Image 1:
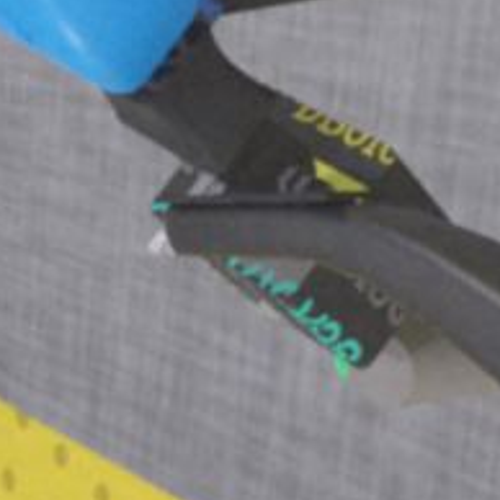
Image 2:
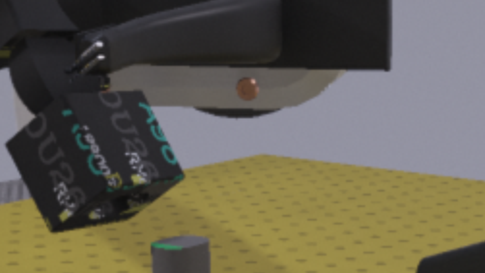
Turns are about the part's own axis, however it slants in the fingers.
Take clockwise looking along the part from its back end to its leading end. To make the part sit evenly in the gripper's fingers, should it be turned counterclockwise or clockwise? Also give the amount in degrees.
Counterclockwise, 27 degrees

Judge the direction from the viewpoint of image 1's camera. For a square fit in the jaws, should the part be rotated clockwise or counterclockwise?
Counterclockwise

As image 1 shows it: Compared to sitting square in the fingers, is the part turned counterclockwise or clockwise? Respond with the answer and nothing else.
Clockwise

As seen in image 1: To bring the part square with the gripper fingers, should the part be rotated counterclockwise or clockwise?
Counterclockwise

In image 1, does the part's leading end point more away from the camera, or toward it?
Away
